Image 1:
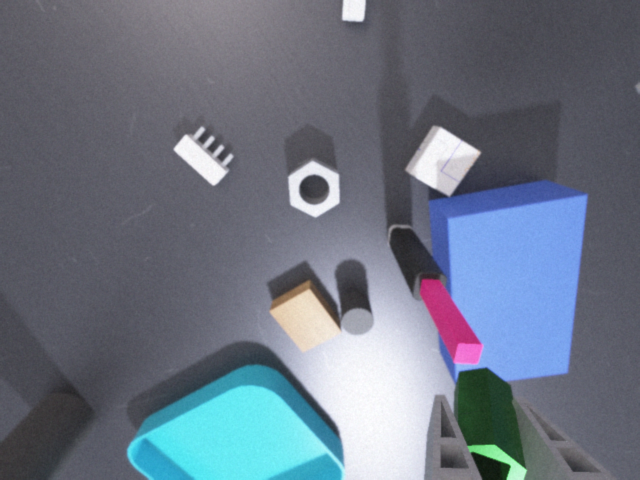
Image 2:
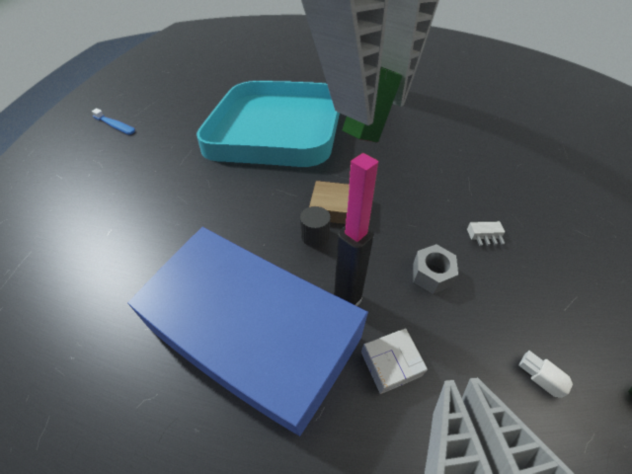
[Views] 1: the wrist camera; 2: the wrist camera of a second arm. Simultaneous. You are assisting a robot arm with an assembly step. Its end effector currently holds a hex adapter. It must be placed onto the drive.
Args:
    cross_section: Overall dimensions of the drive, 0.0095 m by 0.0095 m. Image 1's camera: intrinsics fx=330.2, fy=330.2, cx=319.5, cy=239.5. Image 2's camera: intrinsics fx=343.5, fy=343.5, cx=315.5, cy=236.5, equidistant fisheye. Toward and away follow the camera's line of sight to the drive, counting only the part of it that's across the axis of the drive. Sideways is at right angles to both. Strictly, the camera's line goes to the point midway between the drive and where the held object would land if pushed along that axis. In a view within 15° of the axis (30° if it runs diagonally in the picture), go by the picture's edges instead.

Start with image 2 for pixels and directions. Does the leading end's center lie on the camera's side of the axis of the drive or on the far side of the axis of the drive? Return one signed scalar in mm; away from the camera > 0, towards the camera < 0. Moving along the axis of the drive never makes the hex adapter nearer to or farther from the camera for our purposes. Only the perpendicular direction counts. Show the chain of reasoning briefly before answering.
Image 2: leading end at [360, 134], drive at [364, 161]
Image 1: leading end at [481, 388], drive at [468, 353]
Let g be the gap along the axis, d the offset away from image 2's camera, and s the offset to the right in image 2
s ≈ -3.0 mm
In image 2 it looks 12.0 mm out along the axis: 0.81 g + 0.59 d + 0.01 s = 12.0
In image 1 it looks -2.0 mm across the axis (right is positive): -1.0 d - 0.01 s = -2.0
Solving: g = 13.4 mm, d = 2.0 mm
Answer: 2.0
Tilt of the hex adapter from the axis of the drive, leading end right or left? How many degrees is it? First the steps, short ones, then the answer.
Leading end at [360, 134]
30 mm back along its center line: [382, 71]
If it were straight, that would be at [365, 72]
The difference has a component of 16.5 px right
At about 2.43 px/mm, that's 16.5 / 2.43 = 6.8 mm
Its tail end leans asin(6.8 / 30) = 13° that way, so its leading end points left
Answer: 13° left
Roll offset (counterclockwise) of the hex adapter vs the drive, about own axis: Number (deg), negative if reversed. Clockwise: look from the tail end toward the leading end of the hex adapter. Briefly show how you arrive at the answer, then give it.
Across its leading end, its midline runs from [345, 126] to [377, 142]
Matched to the drive, that would run from [345, 126] to [376, 142]
So it's rolled about 1° counterclockwise
Answer: 1
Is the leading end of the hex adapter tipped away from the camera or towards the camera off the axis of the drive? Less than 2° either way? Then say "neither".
Towards
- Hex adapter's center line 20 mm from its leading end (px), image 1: [484, 434]
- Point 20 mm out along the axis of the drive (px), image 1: [492, 395]
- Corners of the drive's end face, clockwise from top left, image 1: [458, 343], [483, 344], [477, 364], [453, 362]
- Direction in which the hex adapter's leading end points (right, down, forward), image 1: [0.38, -0.31, 0.87]
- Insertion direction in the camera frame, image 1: [0.01, -0.37, 0.93]
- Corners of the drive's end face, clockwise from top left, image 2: [350, 161], [363, 153], [378, 161], [366, 170]
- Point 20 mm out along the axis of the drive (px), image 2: [368, 124]
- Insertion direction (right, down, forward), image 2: [0.00, 0.65, 0.76]
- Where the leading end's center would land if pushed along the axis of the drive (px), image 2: [358, 158]
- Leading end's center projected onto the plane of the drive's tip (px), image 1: [466, 361]
